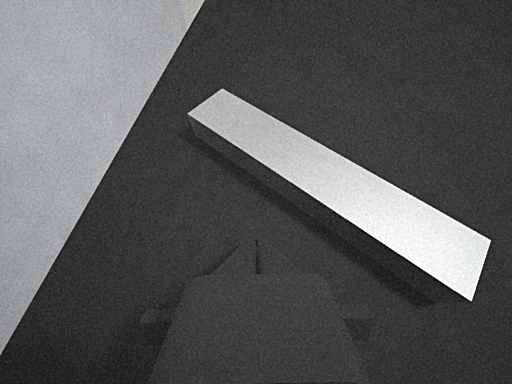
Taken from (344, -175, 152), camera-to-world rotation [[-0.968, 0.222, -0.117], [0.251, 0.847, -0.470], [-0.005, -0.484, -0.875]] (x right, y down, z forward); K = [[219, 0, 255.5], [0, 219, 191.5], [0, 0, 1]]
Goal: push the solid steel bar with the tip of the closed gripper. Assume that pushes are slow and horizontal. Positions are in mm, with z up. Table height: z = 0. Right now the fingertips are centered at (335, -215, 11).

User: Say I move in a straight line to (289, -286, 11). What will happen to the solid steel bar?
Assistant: It slides, and turns clockwise by about 20° (seen from above).

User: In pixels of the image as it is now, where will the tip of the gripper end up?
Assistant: (288, 146)

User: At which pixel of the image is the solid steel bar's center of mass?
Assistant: (309, 176)

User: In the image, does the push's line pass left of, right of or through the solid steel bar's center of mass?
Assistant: Left of it

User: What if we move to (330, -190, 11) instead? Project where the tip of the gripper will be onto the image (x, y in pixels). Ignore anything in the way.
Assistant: (274, 279)

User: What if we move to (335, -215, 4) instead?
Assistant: (256, 244)

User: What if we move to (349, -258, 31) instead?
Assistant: (218, 176)

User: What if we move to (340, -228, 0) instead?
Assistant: (245, 229)

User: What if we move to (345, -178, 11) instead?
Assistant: (253, 306)

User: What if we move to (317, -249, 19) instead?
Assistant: (267, 185)
